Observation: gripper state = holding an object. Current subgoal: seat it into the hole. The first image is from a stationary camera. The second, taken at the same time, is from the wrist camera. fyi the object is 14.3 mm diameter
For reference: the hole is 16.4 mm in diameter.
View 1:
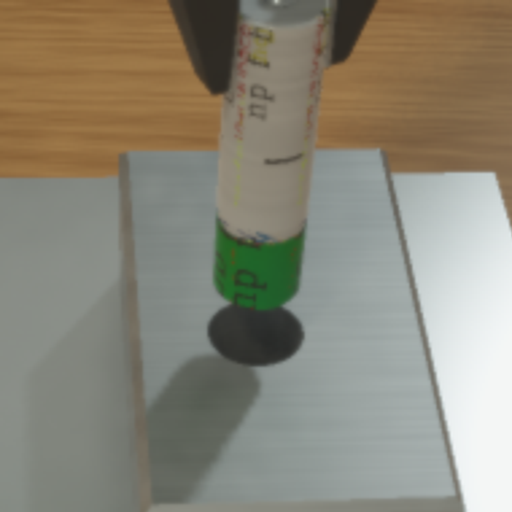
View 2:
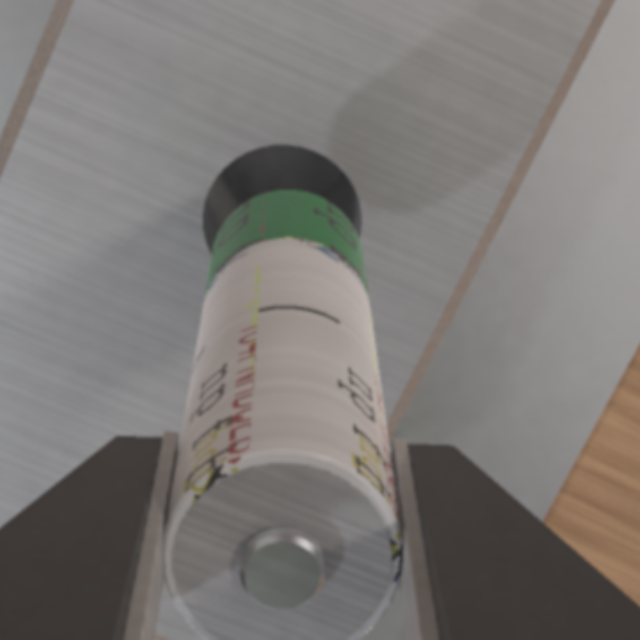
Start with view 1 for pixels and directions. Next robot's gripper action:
It's lined up and straight, so guide it straight in.
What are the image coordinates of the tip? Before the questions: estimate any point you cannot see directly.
[256, 282]
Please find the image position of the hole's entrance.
[255, 332]
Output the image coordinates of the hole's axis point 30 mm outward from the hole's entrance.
[267, 184]
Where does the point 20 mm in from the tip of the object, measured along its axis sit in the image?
[264, 179]
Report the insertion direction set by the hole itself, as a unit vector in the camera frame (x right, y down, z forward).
[-0.04, 0.60, 0.80]
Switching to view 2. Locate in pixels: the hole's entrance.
[282, 221]
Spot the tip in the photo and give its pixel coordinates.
[287, 260]
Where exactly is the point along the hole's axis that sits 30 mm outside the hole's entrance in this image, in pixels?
[278, 342]
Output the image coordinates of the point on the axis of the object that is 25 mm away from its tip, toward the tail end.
[285, 376]
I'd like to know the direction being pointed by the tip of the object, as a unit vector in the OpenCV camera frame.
[-0.02, -0.24, 0.97]
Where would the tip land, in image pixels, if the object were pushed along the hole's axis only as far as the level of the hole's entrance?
[288, 222]
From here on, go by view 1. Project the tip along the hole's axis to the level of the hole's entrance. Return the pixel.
[252, 333]
